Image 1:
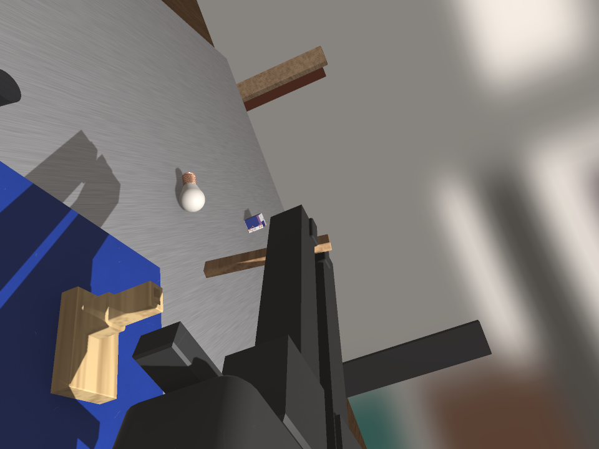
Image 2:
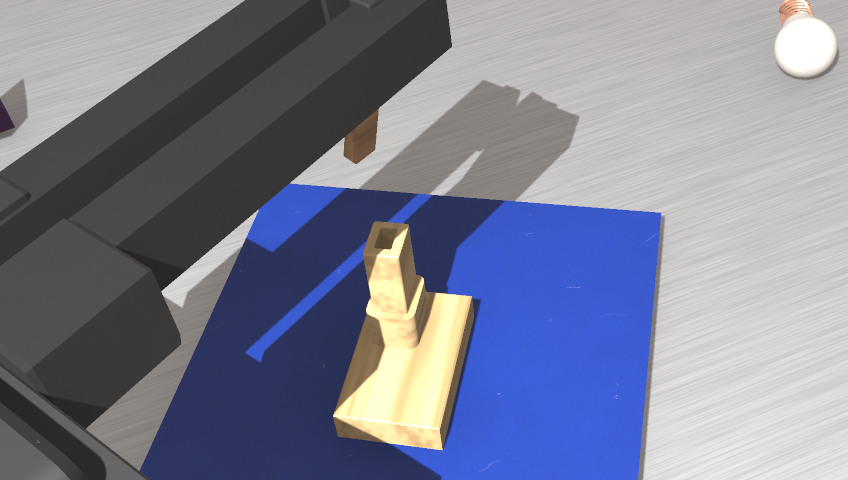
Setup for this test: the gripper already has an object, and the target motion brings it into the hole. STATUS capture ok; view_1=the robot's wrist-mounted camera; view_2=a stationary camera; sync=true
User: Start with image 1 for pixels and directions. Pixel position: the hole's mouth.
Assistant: (157, 296)

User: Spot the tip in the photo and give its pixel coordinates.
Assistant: (205, 269)

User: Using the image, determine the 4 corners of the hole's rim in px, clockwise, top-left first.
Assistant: (153, 286), (159, 290), (160, 305), (154, 301)

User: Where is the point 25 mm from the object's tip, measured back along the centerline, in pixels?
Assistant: (260, 257)

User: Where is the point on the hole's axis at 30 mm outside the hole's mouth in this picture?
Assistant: (214, 274)

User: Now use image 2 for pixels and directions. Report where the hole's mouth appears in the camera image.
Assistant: (385, 238)

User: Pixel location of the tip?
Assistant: (359, 153)

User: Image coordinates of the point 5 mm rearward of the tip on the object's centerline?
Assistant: (360, 138)

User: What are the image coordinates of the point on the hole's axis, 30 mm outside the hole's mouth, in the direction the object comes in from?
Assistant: (371, 152)

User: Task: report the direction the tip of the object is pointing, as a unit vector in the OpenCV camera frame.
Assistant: [-0.09, 0.65, 0.76]

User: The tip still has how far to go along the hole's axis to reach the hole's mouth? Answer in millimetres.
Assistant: 27.9 mm

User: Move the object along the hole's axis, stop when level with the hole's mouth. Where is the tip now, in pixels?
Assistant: (373, 233)

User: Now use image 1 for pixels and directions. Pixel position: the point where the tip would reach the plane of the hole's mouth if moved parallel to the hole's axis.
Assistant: (152, 290)

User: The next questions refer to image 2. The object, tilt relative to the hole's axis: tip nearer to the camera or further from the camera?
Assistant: Further

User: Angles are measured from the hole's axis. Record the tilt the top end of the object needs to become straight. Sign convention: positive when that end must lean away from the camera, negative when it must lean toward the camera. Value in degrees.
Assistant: 6°

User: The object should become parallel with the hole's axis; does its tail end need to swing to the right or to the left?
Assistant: Left

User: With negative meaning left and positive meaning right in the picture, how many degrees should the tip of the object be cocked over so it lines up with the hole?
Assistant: 10°

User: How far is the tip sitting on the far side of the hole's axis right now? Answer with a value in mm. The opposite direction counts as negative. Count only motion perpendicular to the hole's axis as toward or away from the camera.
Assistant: +2.8

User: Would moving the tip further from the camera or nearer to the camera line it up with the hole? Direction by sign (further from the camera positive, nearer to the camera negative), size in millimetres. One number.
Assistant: -2.8

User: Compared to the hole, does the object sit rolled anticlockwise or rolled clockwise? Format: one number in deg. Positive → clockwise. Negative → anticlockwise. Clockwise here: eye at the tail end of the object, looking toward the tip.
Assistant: +27
